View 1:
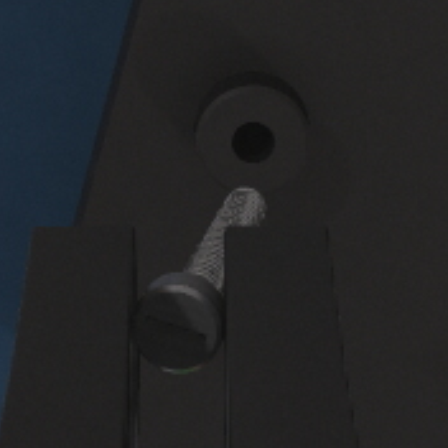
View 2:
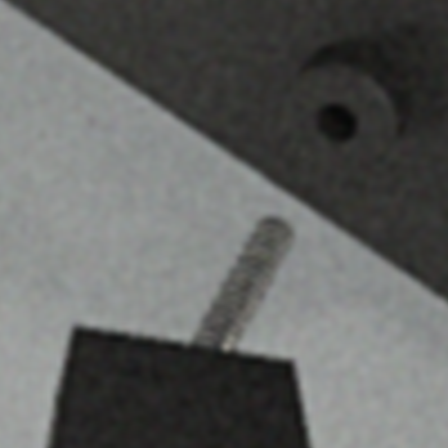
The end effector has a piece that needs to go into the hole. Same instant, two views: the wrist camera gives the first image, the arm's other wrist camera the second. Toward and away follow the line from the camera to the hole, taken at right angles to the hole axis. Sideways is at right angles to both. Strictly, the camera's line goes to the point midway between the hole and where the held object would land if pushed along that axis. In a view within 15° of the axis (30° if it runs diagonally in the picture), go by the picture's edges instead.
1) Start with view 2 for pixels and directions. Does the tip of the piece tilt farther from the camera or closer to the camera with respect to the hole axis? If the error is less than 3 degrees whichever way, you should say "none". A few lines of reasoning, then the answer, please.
Tip at (276, 230)
10 mm back along its center line: (222, 327)
If it were straight, that would be at (228, 306)
The difference has a component of 22.6 px farther from the camera
At about 11.9 px/mm, that's 22.6 / 11.9 = 1.9 mm
Its rear end leans asin(1.9 / 10) = 11° that way, so its tip points closer to the camera
So: Closer

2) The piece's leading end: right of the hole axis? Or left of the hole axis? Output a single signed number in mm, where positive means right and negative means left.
0.6
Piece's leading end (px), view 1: (246, 205)
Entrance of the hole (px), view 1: (253, 142)
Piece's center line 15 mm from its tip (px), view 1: (205, 276)
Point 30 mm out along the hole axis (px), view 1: (264, 275)
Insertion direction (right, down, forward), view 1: [-0.01, -0.20, 0.98]
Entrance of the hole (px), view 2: (336, 122)
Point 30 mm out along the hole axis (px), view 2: (196, 338)
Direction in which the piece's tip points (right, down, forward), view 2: [0.39, -0.59, 0.71]
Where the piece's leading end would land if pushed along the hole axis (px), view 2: (338, 133)
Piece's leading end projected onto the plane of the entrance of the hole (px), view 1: (242, 147)
